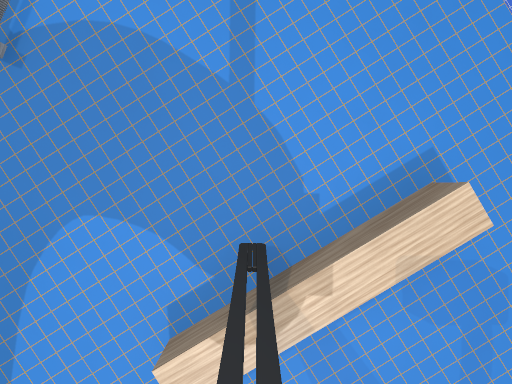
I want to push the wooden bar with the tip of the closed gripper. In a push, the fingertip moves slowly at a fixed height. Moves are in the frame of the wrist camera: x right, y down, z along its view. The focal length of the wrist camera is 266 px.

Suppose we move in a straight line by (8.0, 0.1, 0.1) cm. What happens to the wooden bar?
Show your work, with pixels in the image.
The push goes from (252, 245) to (392, 246).
In the image, it goes mostly right.
The center of mass is at (315, 287).
The push's line passes above the center of mass.
Pushing right, above the center of mass, turns it clockwise.
Answer: It slides, and turns clockwise by about 15° (seen from above).

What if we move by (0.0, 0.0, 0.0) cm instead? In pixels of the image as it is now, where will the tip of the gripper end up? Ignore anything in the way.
(252, 245)

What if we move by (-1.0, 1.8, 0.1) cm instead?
(234, 275)
